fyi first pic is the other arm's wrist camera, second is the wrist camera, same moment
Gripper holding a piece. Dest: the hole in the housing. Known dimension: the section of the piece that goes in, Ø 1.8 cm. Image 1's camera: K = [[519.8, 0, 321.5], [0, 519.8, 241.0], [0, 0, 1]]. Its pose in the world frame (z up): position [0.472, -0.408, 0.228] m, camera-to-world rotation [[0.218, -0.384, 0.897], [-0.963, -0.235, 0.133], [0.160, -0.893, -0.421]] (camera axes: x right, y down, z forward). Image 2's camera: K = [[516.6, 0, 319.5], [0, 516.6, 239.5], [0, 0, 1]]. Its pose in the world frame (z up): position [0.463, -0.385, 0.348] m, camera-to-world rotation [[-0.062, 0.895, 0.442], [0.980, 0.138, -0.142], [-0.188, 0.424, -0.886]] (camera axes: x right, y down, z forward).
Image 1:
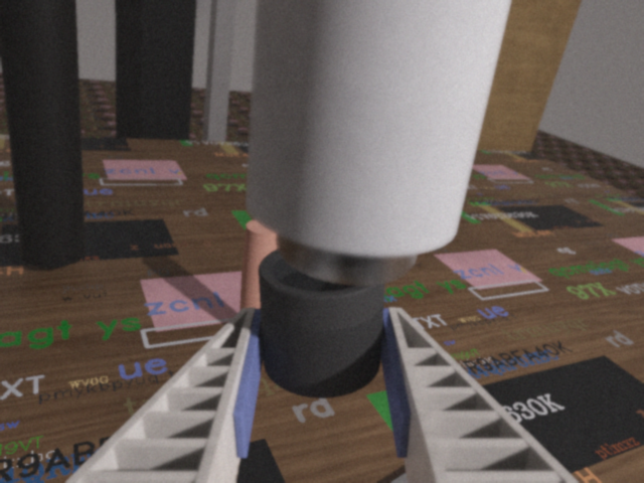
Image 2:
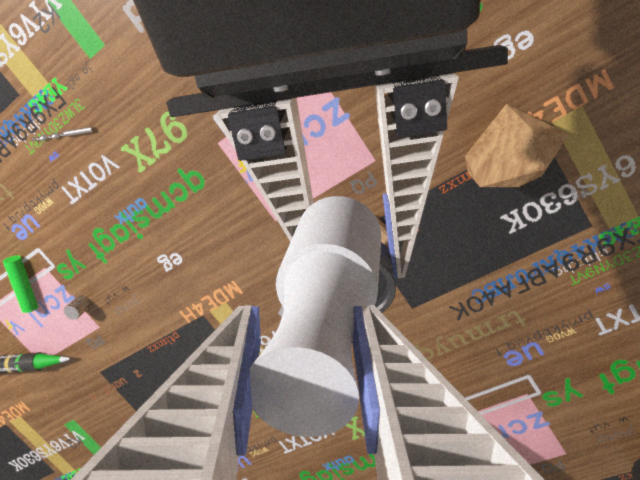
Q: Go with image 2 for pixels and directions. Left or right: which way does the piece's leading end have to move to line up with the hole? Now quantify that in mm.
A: 5.7 mm right

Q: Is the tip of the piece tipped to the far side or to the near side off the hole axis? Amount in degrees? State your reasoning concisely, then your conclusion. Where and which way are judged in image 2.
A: If it were straight, the piece would be seen about 24° from end-on
It's seen about 25° from end-on
Its back end leans 25 - 24 = 1° to the far side, so its tip points to the near side
Answer: 1° to the near side

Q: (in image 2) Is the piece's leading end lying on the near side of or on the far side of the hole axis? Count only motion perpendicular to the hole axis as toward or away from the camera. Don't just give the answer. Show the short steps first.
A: Image 2: tip at [341, 227], hole at [361, 290]
Image 1: tip at [344, 252], hole at [321, 265]
Let g be the gap along the axis, d the offset away from image 2's camera, and s the offset to the right in image 2
s ≈ -5.7 mm
In image 2 it looks -20.5 mm out along the axis: 0.51 g + 0.86 d + 0.02 s = -20.5
In image 1 it looks 1.6 mm out along the axis: 0.89 g + 0.45 d + 0.03 s = 1.6
Solving: g = 20.0 mm, d = -35.5 mm
Answer: near side

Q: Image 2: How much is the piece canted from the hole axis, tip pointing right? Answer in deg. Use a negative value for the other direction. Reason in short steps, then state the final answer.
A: Tip at [341, 227]
50 mm back along its center line: [319, 316]
If it were straight, that would be at [343, 314]
The difference has a component of 23.6 px left
At about 4.29 px/mm, that's 23.6 / 4.29 = 5.5 mm
Its back end leans asin(5.5 / 50) = 6° that way, so its tip points right
Answer: 6

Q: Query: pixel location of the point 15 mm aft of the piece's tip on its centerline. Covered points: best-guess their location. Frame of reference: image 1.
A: [361, 137]

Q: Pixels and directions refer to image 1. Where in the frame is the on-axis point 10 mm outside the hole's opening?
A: [321, 220]

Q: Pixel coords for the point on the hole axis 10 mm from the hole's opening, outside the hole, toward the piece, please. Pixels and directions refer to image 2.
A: [362, 304]

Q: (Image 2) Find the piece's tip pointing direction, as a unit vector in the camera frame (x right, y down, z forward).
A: [0.14, -0.44, 0.89]

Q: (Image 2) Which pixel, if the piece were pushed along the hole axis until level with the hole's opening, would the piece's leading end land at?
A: [340, 204]

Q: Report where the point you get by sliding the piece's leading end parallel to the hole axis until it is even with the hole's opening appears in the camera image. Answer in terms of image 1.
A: [342, 377]
